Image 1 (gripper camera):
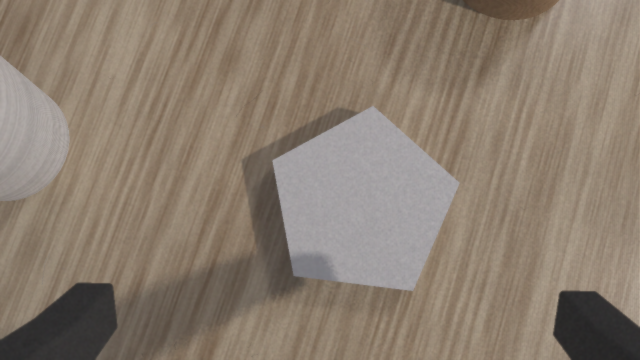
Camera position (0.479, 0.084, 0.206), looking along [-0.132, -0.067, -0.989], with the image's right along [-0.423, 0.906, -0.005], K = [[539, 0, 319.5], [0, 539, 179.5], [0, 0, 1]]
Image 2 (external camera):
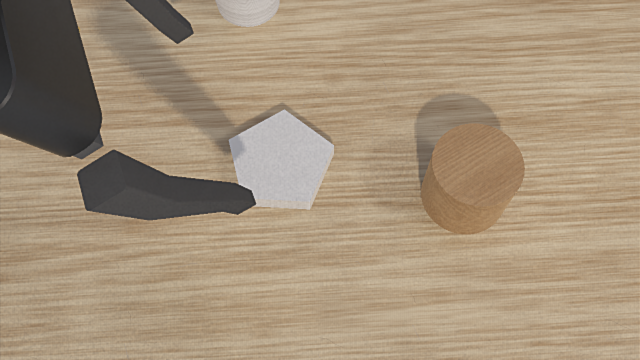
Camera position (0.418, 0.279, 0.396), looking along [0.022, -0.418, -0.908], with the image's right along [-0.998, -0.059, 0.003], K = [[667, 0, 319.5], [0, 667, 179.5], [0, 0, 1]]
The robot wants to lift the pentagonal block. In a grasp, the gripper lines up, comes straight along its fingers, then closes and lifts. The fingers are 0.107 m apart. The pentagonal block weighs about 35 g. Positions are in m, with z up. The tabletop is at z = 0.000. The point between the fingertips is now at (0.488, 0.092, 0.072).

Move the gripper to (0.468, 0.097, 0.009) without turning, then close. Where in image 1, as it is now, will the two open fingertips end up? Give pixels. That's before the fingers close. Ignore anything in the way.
(218, 245) and (513, 249)

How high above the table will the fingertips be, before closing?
0.009 m

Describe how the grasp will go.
It's held firmly, and lifts cleanly.

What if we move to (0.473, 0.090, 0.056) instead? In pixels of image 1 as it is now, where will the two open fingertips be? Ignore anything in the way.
(157, 247) and (543, 253)
